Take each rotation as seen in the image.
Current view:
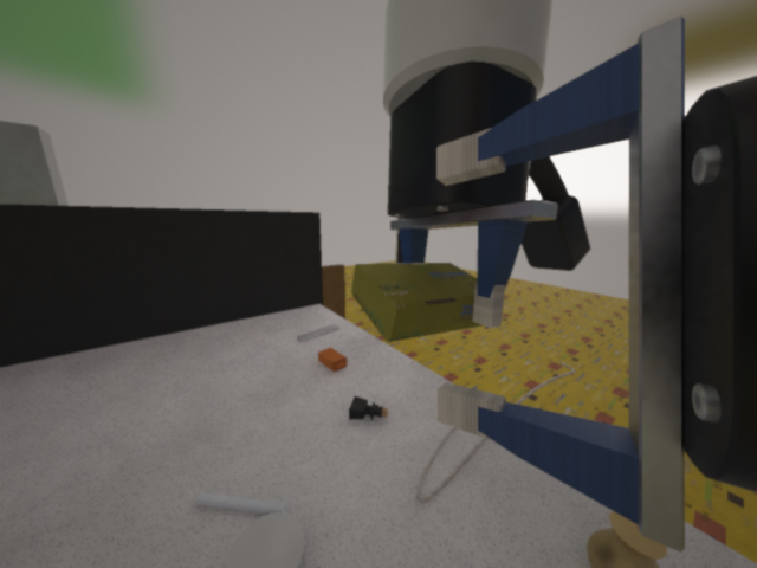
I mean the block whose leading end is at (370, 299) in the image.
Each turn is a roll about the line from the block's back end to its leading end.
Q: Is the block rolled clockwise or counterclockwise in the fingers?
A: Clockwise
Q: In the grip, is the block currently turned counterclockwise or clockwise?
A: Clockwise
